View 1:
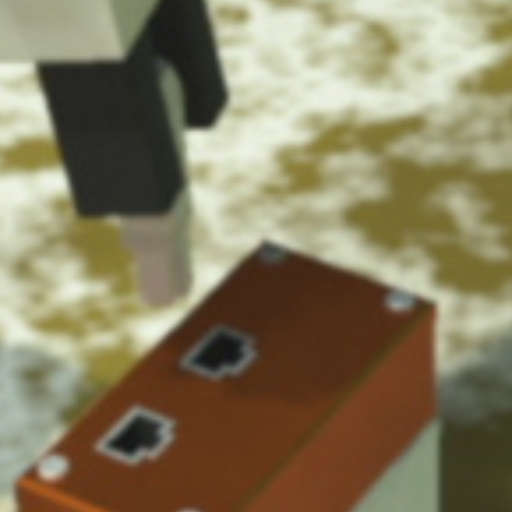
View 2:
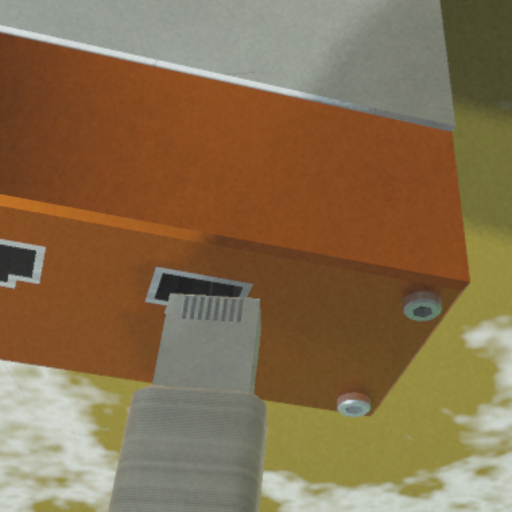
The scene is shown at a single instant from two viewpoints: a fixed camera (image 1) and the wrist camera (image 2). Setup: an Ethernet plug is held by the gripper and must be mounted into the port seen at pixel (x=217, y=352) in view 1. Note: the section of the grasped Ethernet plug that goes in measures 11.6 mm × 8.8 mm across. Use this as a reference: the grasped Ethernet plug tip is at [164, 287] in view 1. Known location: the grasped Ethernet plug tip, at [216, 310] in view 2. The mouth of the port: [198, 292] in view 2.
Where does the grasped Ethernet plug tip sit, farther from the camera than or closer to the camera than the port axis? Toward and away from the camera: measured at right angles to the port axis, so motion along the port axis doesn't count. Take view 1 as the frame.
Farther
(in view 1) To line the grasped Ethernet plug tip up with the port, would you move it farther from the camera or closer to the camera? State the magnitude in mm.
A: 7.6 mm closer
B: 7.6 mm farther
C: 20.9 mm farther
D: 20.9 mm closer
A
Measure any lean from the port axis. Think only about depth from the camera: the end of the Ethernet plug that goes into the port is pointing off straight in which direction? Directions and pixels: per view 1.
Away from the camera
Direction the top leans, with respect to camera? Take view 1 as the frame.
Toward the camera.
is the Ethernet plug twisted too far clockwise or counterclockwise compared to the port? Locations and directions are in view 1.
counterclockwise
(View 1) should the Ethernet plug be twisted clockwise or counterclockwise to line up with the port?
clockwise
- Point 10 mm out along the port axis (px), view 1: [216, 313]
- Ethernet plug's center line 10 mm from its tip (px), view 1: [160, 249]
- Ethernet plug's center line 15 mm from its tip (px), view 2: [201, 411]
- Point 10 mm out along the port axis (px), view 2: [193, 351]
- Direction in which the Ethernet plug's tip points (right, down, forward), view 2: [0.07, -0.73, 0.68]
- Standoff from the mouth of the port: 10.9 mm
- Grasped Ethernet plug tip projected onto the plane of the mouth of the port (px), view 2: [221, 243]
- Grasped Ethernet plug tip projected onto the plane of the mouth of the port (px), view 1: [166, 330]
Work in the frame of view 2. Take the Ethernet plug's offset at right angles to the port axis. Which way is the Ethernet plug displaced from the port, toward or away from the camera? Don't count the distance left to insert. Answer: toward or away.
toward
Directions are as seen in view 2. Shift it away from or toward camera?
Away
